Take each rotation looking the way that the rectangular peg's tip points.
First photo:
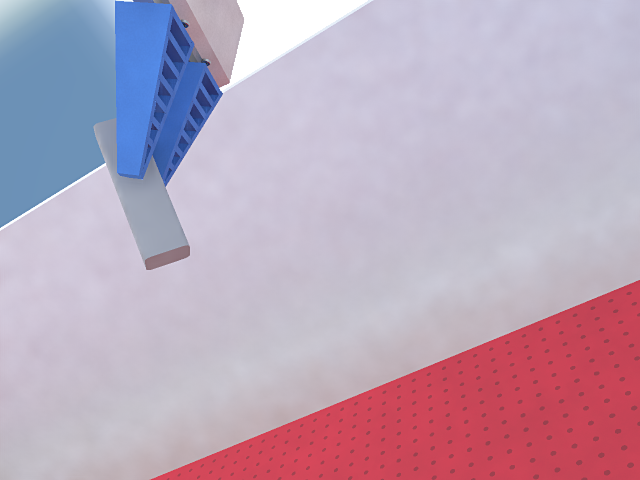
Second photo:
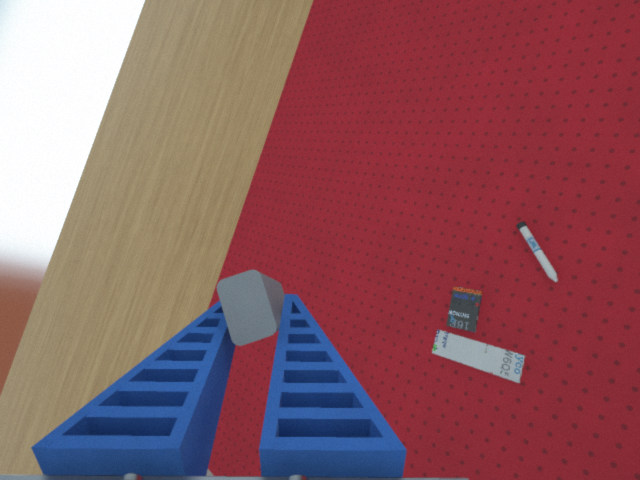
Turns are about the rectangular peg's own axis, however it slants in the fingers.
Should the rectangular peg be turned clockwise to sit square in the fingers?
Yes
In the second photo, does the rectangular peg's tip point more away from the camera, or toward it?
Away
